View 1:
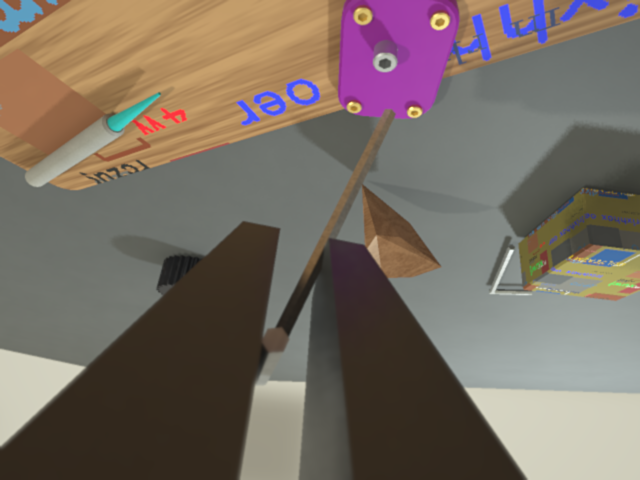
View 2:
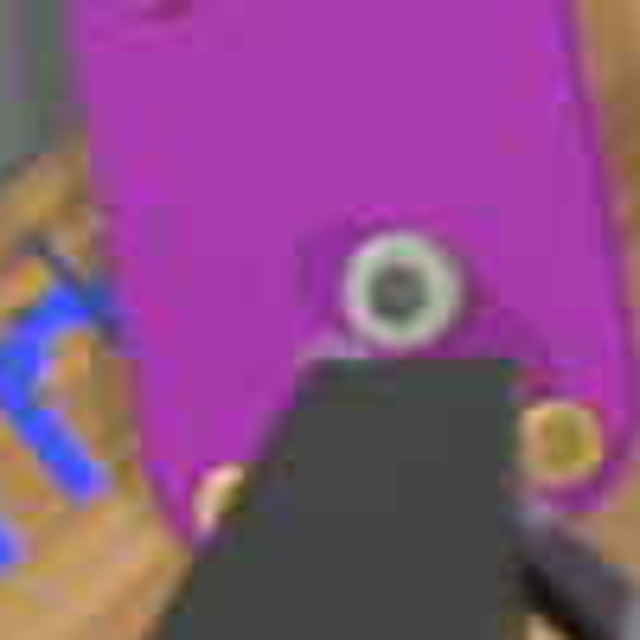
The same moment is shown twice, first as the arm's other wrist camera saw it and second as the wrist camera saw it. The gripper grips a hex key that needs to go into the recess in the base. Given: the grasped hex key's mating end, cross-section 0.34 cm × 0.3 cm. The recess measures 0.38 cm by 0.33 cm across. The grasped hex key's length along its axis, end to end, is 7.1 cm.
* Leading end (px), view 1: [389, 113]
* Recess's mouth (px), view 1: [385, 63]
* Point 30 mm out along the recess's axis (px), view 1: [380, 154]
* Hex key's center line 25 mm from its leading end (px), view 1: [353, 186]
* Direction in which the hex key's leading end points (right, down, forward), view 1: [0.39, -0.78, 0.48]
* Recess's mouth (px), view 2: [397, 293]
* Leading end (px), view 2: [329, 365]
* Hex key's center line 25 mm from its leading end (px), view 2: [433, 459]
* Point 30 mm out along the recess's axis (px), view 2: [323, 352]
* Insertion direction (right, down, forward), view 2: [0.01, 0.10, 0.99]
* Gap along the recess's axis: 18.6 mm
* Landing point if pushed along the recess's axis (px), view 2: [375, 327]
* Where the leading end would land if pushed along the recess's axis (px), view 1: [392, 59]

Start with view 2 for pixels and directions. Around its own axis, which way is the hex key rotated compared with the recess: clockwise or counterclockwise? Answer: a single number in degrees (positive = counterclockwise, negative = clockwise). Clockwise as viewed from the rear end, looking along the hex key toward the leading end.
-11

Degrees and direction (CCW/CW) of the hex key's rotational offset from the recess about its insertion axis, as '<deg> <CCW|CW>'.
11 CW

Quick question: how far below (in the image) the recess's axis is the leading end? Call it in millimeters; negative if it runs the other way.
1.9

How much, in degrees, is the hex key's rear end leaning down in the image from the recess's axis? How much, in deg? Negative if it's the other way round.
3

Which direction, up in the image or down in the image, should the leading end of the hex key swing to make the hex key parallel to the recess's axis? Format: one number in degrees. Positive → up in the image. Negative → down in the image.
-3

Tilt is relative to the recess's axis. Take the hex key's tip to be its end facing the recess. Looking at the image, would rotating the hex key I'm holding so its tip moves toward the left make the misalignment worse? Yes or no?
Yes
